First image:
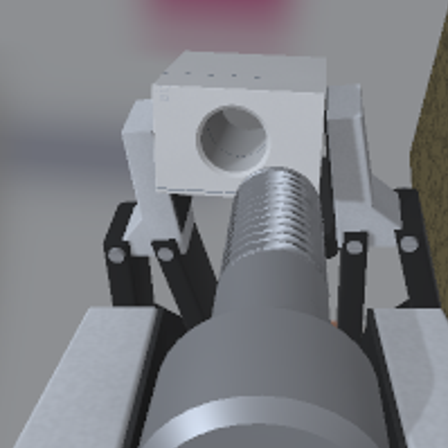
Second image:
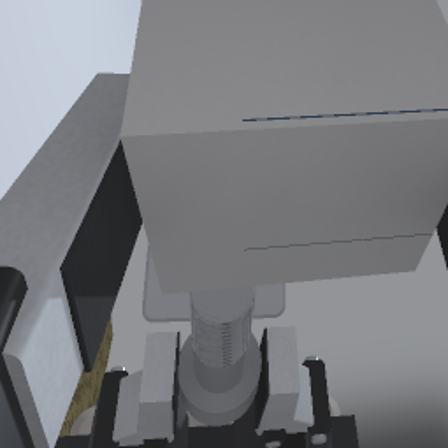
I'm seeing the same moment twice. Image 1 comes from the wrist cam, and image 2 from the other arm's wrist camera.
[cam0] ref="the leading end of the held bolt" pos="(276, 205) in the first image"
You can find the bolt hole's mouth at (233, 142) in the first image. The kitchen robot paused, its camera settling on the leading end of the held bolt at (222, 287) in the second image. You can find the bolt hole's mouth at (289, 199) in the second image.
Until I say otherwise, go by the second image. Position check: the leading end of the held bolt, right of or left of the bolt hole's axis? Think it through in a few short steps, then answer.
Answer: Tip at (222, 287), bolt hole at (289, 199)
Gap along the axis ≈ 44.5 mm
Pushed straight in, it lands at (215, 187)
Its miss has a component of 74.4 px left
Scale that way ≈ 5.54 px/mm
Offset = 74.4 / 5.54 = 13.4 mm
=> Left

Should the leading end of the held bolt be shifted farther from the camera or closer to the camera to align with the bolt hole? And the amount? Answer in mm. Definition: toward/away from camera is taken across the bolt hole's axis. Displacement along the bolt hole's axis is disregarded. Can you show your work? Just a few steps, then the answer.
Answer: Tip at (222, 287), bolt hole at (289, 199)
Gap along the axis ≈ 44.5 mm
Pushed straight in, it lands at (215, 187)
Its miss has a component of 13.6 px farther from the camera
Scale that way ≈ 5.05 px/mm
Offset = 13.6 / 5.05 = 2.7 mm
=> 2.7 mm closer

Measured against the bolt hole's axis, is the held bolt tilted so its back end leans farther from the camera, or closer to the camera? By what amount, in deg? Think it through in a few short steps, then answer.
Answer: Tip at (222, 287)
50 mm back along its center line: (220, 360)
If it were straight, that would be at (227, 355)
The difference has a component of 4.8 px closer to the camera
At about 3.84 px/mm, that's 4.8 / 3.84 = 1.2 mm
Its back end leans asin(1.2 / 50) = 1° that way, so its tip points farther from the camera
=> 1° closer
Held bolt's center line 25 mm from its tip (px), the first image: (273, 277)
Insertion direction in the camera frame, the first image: [0.08, -0.41, 0.91]
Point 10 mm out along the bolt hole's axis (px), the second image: (286, 226)
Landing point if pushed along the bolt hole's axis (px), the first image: (288, 131)
